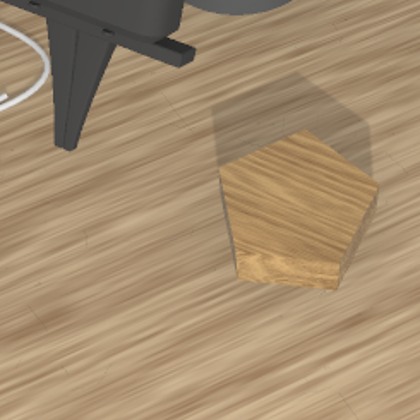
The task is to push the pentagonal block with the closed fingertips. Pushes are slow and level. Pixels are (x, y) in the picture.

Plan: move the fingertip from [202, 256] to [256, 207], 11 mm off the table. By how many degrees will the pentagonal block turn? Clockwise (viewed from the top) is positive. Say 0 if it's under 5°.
26
